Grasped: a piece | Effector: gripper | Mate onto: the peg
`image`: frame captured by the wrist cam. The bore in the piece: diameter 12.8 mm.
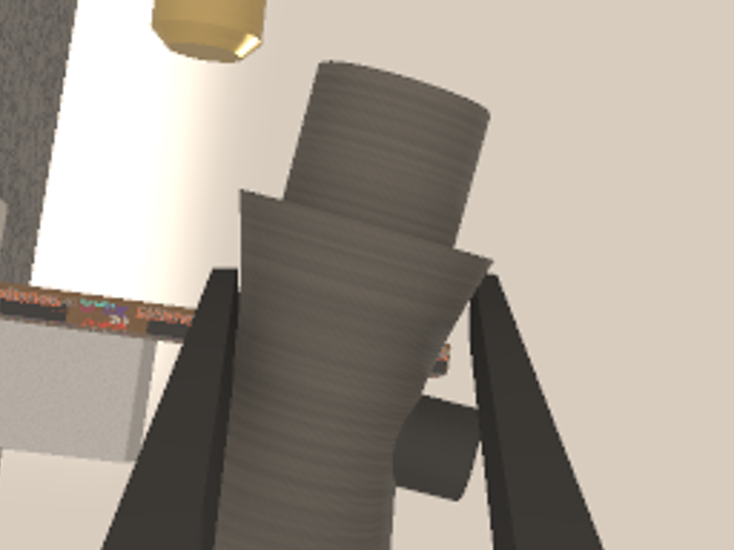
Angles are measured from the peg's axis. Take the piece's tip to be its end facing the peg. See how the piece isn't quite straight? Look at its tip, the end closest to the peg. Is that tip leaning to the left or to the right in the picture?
Right
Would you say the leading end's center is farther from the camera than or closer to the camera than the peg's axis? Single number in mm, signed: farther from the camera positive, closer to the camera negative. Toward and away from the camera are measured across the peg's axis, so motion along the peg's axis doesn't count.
-8.8
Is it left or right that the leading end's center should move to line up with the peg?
left
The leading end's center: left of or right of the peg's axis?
right
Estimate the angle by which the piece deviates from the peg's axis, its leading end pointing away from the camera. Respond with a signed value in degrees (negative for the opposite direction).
-5
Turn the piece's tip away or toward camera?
away
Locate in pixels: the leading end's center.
(405, 89)
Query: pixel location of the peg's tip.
(205, 52)
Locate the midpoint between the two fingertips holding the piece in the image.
(356, 294)
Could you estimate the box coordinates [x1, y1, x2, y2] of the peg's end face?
[167, 42, 242, 62]
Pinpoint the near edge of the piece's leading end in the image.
(413, 78)
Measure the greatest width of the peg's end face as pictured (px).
77 px
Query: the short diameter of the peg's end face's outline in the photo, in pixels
16 px
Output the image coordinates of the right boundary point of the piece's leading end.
(490, 114)
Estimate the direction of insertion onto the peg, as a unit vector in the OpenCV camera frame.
[0.11, -0.99, 0.01]
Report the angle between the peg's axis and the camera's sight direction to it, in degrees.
78°
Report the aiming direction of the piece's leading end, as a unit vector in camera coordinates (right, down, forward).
[0.27, -0.96, -0.05]
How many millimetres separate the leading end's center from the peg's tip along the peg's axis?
2.6 mm
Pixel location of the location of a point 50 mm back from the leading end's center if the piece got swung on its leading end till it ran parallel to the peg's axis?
(357, 532)
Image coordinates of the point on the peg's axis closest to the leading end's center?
(202, 75)
